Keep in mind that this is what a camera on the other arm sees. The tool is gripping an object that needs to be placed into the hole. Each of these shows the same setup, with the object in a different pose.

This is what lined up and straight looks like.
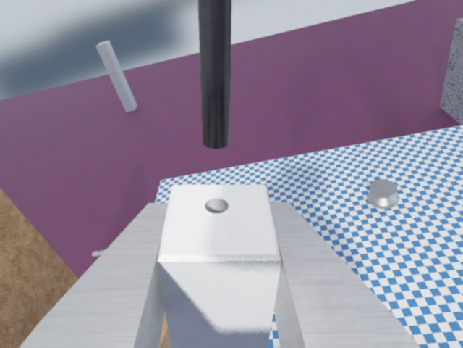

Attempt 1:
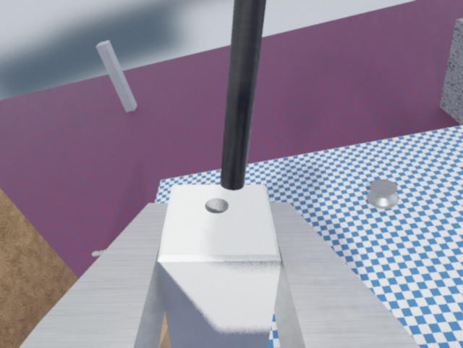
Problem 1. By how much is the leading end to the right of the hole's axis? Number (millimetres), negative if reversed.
4

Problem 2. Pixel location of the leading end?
[232, 183]

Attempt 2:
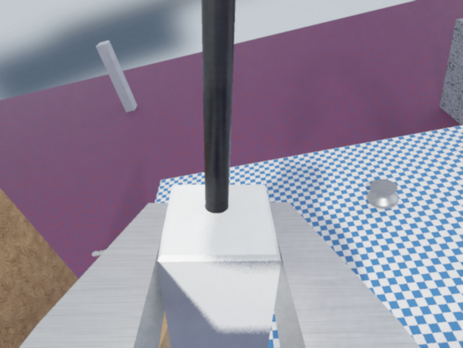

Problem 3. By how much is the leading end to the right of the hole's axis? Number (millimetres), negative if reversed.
0

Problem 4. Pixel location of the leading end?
[216, 205]

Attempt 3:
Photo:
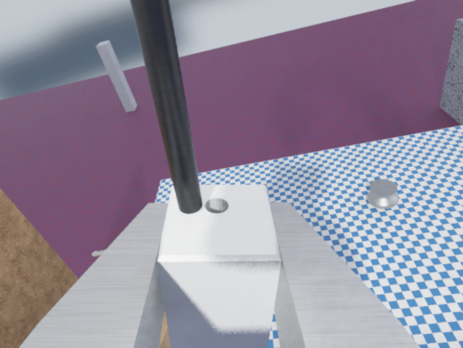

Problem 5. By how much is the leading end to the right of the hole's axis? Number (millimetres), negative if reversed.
-7

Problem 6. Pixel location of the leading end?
[190, 205]

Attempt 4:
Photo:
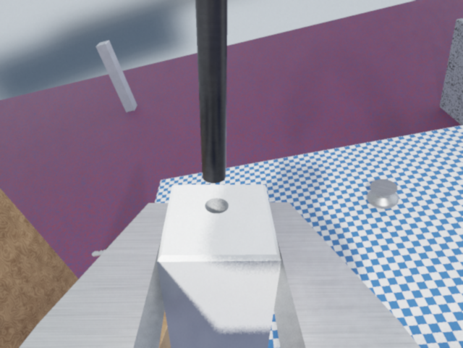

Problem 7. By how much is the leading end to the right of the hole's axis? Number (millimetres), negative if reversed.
-1

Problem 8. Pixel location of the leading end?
[214, 176]

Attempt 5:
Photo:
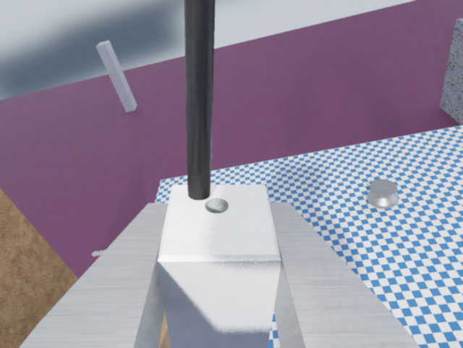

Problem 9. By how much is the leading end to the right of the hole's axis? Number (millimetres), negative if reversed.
-5

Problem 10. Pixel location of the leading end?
[199, 193]

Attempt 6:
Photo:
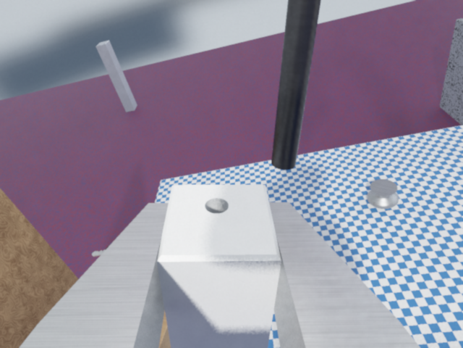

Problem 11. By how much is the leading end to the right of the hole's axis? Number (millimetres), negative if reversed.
17

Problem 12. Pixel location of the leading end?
[283, 163]

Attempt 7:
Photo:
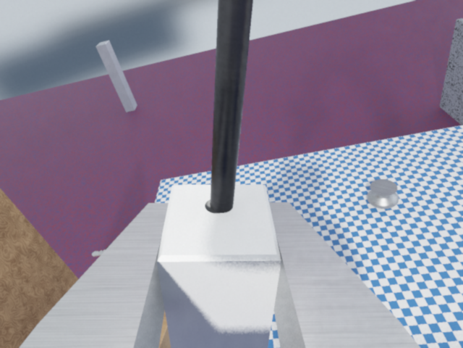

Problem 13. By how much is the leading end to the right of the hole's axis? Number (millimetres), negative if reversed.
1

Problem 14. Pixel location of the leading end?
[221, 204]
